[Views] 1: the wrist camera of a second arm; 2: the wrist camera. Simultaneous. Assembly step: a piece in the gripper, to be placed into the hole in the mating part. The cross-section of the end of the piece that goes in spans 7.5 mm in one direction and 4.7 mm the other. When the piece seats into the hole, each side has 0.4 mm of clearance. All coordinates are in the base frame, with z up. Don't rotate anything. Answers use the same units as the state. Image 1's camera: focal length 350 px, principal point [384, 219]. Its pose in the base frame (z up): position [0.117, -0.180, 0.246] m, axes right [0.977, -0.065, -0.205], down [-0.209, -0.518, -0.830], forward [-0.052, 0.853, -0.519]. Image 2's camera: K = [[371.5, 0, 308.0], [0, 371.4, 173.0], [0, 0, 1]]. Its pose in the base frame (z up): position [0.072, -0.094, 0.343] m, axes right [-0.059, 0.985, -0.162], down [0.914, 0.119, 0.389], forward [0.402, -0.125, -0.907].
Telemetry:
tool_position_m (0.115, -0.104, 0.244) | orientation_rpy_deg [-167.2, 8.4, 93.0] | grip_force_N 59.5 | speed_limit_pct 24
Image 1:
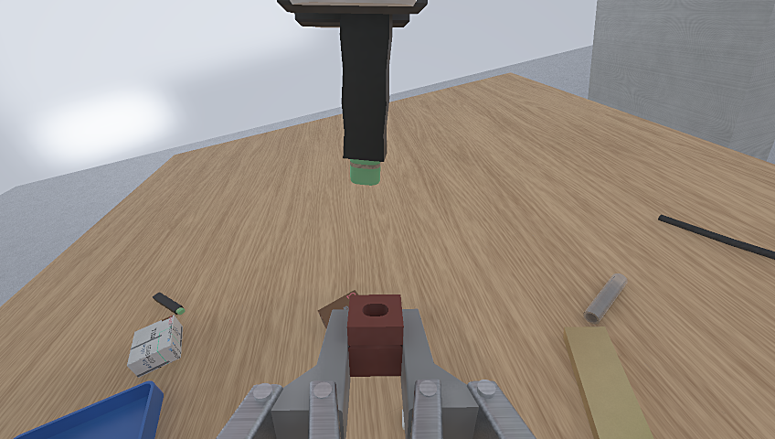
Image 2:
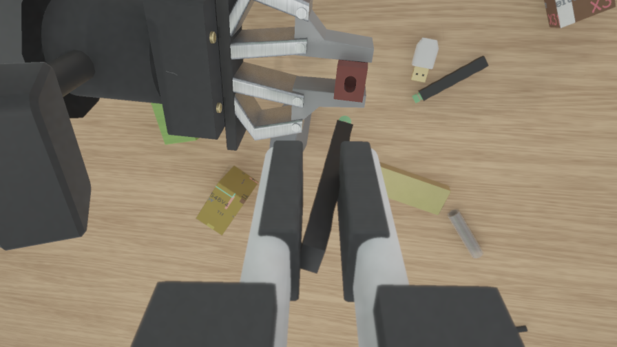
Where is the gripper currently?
(0.115, -0.104, 0.244)
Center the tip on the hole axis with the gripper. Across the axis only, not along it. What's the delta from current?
(0.002, 0.000, -0.001)
